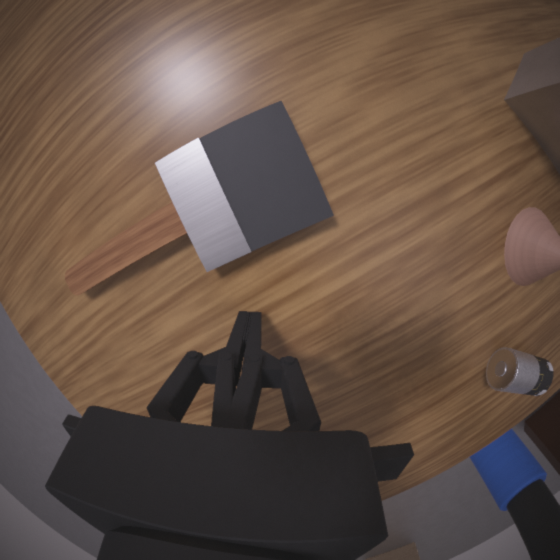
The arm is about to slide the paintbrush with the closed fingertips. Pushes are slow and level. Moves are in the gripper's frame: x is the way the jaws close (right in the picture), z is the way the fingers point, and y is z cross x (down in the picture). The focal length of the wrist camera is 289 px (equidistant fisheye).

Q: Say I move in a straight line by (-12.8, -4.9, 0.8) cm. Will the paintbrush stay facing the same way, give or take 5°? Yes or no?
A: No
